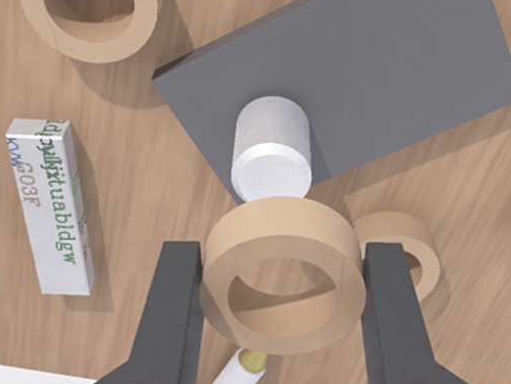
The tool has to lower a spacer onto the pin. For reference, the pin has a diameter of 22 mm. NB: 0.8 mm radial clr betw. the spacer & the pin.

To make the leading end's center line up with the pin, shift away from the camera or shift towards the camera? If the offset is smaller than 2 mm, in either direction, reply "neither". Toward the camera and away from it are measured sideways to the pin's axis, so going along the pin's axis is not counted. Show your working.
Leading end at (283, 258), pin at (271, 181)
Gap along the axis ≈ 37.4 mm
Pushed straight on, it lands at (283, 166)
Its miss has a component of 16.2 px towards the camera
Scale that way ≈ 3.05 px/mm
Offset = 16.2 / 3.05 = 5.3 mm
So: Away

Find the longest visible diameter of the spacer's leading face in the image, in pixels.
156

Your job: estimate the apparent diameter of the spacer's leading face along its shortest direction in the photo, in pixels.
117

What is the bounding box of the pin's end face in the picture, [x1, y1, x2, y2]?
[238, 154, 304, 208]

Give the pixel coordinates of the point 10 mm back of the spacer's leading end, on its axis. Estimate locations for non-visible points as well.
(282, 288)

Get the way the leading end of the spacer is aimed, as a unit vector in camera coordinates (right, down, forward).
[-0.01, -0.63, 0.77]

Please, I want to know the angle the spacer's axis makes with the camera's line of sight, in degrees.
41

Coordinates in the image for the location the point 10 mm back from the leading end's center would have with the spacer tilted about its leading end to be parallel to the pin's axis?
(282, 288)

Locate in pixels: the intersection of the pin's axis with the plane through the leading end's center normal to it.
(268, 275)
